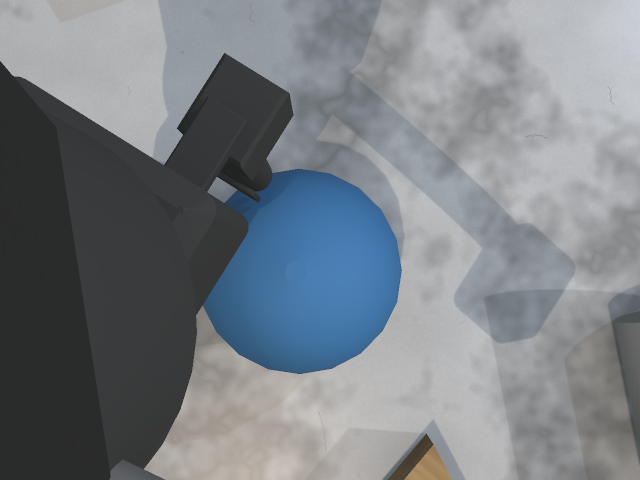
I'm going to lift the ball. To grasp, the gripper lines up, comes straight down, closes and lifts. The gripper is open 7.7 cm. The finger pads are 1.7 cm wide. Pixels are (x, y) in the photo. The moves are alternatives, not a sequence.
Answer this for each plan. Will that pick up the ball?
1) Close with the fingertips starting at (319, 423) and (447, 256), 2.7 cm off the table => No.
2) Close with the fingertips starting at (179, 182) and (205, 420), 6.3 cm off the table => No.
